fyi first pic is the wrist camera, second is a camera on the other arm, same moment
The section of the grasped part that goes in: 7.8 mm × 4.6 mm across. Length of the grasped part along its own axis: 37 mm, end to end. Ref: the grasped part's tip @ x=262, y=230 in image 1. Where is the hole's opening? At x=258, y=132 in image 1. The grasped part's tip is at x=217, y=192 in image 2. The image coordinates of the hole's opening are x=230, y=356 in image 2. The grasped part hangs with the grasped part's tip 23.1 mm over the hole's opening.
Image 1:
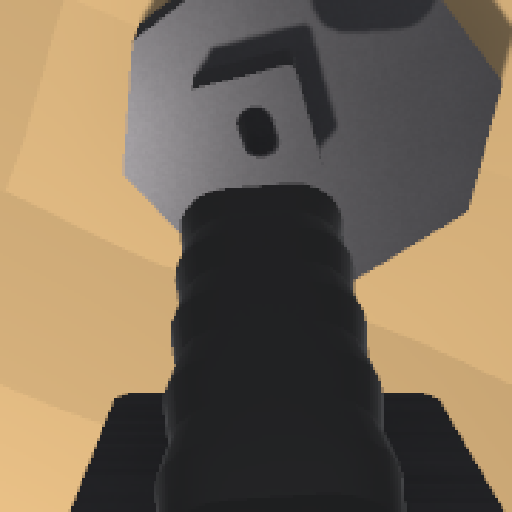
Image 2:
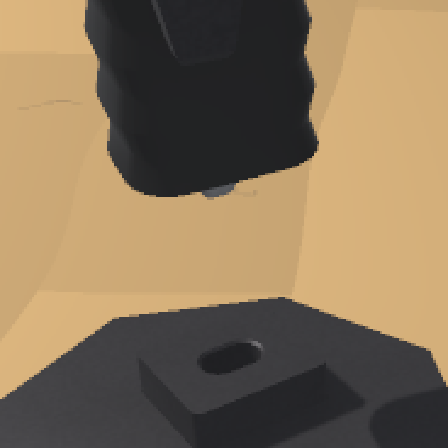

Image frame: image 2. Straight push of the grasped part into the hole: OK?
Not yet. Tilt the grasped part's tail end 2 deg to the right, pivoting on its tip. Twist it 11 deg anticlockwise, as seen from its tail end. Then guide it straight in.
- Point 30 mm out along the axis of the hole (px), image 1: x=263, y=270
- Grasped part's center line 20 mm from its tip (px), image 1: x=272, y=377
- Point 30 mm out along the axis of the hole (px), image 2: x=214, y=135
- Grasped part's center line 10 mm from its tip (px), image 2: x=207, y=110
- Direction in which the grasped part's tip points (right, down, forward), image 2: [0.06, 0.74, 0.67]
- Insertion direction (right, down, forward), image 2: [0.02, 0.77, 0.64]
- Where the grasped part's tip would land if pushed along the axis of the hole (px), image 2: x=230, y=356
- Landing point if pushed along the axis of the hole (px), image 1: x=258, y=132
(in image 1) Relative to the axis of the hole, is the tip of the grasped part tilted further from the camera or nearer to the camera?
Nearer
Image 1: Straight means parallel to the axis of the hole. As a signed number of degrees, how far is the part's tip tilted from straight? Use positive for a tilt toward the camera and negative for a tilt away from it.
+3°
